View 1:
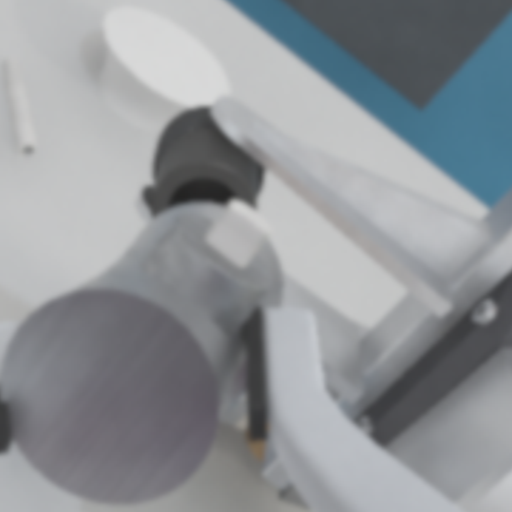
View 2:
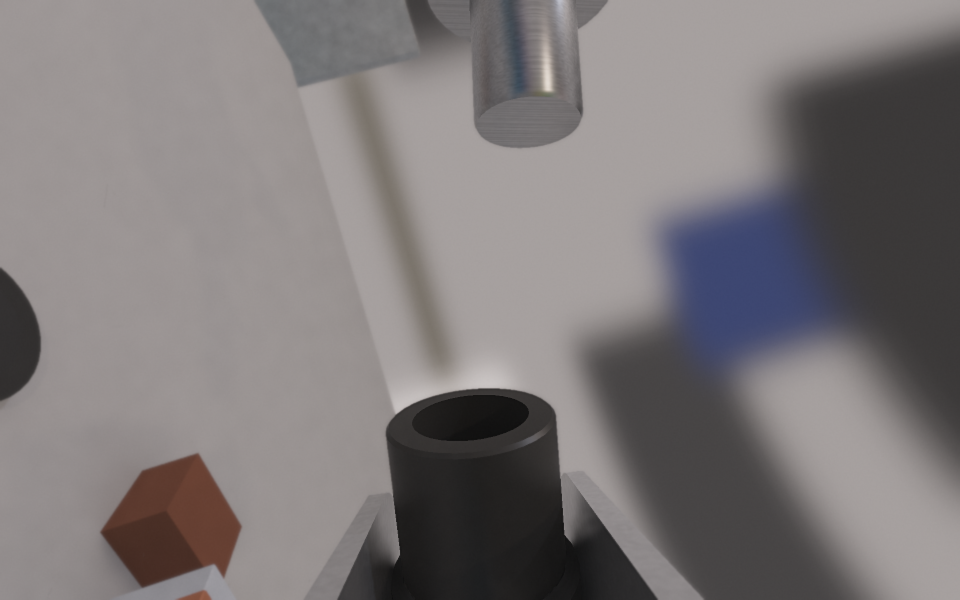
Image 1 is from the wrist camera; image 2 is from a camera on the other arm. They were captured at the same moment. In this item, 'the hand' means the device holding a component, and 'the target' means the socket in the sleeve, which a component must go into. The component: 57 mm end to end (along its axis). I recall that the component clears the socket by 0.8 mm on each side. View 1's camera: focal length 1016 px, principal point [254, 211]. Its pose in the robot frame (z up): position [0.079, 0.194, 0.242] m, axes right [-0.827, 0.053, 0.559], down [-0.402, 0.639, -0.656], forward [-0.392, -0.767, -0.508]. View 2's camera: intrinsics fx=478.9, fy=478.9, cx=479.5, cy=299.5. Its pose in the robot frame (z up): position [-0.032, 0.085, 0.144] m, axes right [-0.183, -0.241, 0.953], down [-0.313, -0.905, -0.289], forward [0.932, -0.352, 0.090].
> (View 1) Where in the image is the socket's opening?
[204, 211]

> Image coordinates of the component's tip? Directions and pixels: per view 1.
[227, 253]

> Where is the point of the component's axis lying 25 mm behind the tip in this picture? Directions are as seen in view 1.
[188, 301]

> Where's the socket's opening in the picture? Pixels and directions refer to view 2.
[470, 415]

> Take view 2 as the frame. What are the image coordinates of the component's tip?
[528, 125]

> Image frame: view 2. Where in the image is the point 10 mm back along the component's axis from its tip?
[523, 38]

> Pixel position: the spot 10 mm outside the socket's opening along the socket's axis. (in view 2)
[462, 329]

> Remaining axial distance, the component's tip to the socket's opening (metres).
0.0312 m

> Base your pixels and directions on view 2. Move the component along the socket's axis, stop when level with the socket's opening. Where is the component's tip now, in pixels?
[548, 404]

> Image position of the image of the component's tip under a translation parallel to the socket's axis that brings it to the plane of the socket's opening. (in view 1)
[232, 172]

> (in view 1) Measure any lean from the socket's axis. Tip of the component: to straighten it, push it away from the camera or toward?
Toward

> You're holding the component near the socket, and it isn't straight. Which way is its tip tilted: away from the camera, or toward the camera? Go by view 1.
away

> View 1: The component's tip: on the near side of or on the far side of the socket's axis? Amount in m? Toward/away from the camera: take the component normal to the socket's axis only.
0.0080 m to the near side

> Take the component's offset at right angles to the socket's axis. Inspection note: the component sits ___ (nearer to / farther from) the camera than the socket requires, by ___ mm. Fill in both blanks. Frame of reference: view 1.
Nearer to, 8.0 mm

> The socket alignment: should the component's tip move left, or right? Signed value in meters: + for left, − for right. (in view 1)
0.0044

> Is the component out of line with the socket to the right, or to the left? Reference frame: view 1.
right

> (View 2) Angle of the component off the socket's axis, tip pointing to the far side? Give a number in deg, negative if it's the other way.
-16

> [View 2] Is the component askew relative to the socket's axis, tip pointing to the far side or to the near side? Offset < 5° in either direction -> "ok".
Near side
